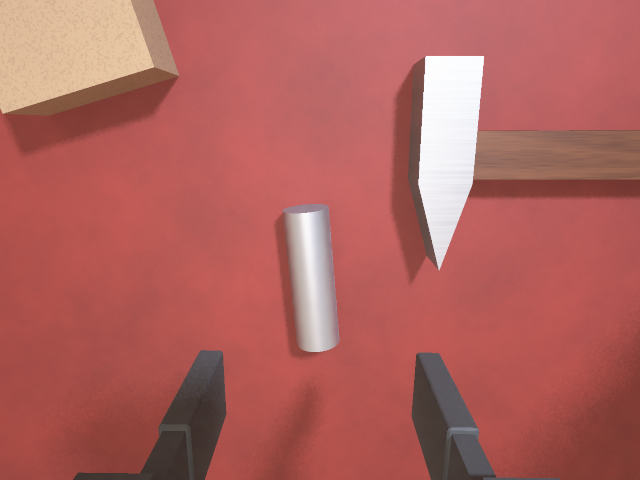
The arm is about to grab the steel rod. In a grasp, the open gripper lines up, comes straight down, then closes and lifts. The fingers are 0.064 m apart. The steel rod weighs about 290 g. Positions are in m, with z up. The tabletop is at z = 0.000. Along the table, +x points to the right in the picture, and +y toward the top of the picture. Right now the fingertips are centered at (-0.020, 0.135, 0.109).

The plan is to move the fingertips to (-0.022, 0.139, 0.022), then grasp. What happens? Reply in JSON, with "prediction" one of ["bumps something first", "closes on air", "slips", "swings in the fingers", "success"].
{"prediction": "slips"}

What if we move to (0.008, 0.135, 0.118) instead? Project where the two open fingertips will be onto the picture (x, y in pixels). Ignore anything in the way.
(307, 400) and (508, 403)

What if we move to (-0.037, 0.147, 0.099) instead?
(181, 335) and (362, 337)

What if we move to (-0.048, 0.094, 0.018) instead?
(214, 353) and (326, 354)

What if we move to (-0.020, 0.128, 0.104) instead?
(228, 394) and (409, 396)
